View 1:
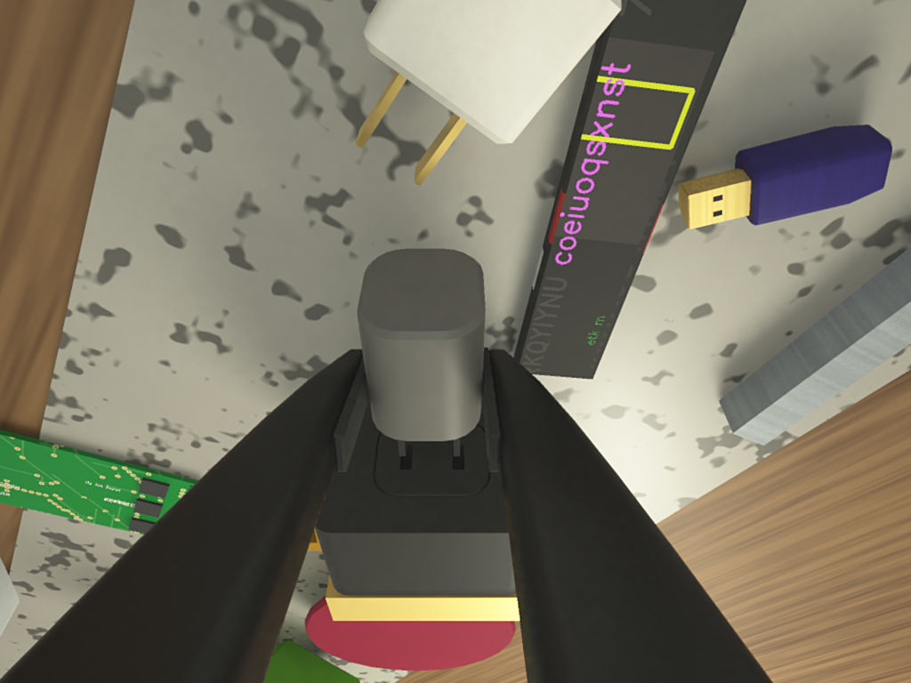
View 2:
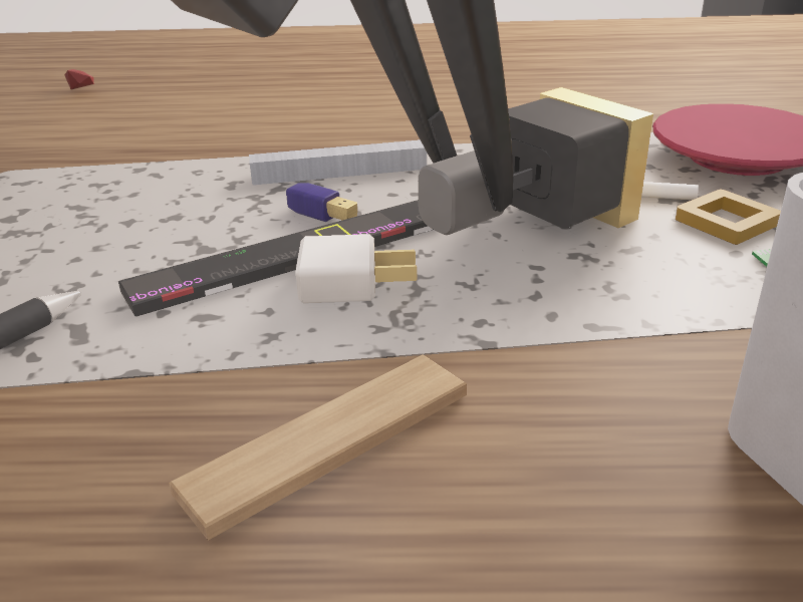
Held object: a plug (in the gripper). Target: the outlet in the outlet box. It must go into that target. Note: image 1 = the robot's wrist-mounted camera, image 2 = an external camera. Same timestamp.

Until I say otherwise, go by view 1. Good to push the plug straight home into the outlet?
Yes. It's lined up and straight, so guide it straight in.
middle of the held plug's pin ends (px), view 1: x=430, y=446
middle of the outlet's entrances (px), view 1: x=432, y=456
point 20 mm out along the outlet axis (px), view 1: x=429, y=402
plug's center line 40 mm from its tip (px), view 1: x=424, y=319
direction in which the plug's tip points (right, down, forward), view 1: [0.00, 0.73, 0.68]
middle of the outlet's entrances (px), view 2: x=527, y=169
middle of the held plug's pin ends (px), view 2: x=520, y=171
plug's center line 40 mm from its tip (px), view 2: x=449, y=196
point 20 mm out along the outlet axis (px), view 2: x=493, y=181
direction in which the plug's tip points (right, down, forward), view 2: [0.79, -0.34, 0.51]
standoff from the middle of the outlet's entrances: 4.4 mm
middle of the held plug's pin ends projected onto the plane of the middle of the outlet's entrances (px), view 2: x=528, y=168
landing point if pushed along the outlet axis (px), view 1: x=430, y=457
